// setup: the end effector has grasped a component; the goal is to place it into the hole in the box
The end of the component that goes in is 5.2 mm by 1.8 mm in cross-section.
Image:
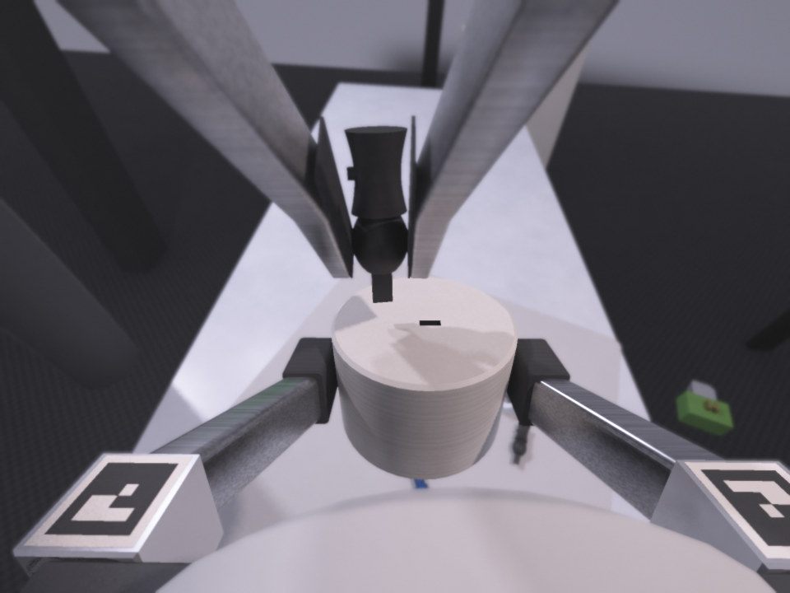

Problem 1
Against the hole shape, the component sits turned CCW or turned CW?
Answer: CCW
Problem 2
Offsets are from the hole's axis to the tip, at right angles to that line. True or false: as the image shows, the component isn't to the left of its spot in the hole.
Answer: False
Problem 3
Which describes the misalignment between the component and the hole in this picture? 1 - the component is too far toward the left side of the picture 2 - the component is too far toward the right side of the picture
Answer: 1
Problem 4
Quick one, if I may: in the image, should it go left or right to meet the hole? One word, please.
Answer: right
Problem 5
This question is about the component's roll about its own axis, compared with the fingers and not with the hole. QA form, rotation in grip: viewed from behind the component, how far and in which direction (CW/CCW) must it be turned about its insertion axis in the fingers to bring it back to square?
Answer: 8° CW
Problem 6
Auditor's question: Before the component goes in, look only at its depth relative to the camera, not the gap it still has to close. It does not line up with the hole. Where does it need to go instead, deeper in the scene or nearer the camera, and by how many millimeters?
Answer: Nearer the camera, 1.2 mm
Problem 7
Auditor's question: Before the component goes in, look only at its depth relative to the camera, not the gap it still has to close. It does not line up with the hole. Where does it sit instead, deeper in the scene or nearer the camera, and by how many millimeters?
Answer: Deeper in the scene, 1.2 mm
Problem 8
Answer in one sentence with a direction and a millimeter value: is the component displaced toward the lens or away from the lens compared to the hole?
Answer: It is displaced 1.2 mm away from the lens.
